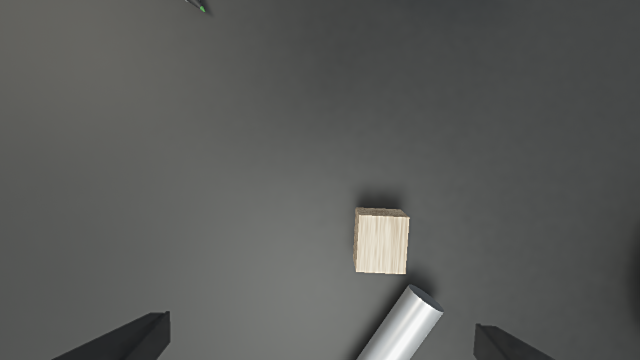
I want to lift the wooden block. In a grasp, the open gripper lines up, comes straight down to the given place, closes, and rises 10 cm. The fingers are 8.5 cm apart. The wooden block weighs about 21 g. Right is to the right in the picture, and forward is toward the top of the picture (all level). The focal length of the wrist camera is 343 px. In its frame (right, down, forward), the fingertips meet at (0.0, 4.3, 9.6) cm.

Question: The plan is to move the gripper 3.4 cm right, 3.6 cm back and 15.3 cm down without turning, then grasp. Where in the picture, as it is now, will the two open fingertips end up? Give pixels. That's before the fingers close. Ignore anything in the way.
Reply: (313, 262) and (430, 266)

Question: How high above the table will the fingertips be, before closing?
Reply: 0.6 cm

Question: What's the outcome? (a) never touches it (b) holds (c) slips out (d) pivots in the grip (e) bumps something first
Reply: b

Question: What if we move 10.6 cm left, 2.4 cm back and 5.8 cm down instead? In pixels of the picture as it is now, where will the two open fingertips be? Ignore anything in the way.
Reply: (5, 306) and (186, 313)

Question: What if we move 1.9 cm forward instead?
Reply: (167, 262) and (477, 274)

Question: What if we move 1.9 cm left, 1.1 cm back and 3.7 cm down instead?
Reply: (166, 302) and (383, 310)
